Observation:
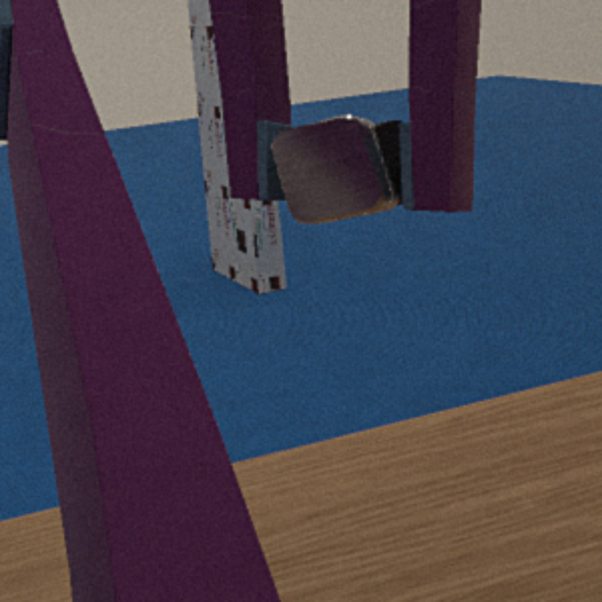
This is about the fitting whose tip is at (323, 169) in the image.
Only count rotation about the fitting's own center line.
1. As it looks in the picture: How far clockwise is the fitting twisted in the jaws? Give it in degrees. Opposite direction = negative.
-15
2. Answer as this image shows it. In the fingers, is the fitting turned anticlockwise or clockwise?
anticlockwise
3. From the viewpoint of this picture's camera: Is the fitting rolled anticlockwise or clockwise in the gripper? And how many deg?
15 deg anticlockwise
